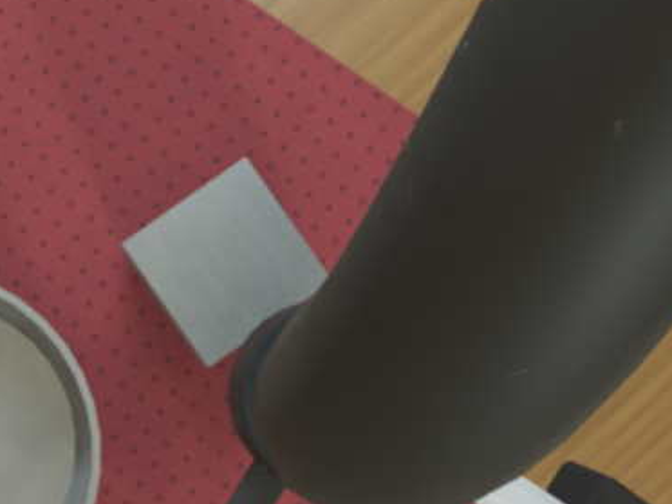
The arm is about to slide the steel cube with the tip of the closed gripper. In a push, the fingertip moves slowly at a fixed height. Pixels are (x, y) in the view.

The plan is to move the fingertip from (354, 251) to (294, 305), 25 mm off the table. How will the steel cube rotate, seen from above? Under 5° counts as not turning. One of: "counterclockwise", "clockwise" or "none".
clockwise
